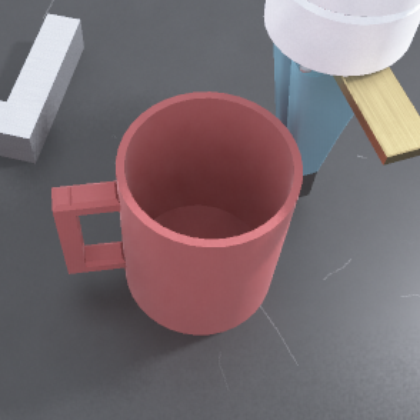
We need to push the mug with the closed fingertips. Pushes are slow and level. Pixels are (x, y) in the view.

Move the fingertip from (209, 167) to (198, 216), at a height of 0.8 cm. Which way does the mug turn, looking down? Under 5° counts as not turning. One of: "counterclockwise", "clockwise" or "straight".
straight
